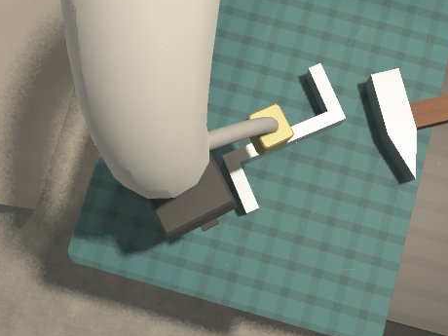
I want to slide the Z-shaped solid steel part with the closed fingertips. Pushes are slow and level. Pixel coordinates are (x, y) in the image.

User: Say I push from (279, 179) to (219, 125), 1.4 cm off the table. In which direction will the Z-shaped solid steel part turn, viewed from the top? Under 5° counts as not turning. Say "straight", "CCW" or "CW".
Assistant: CW
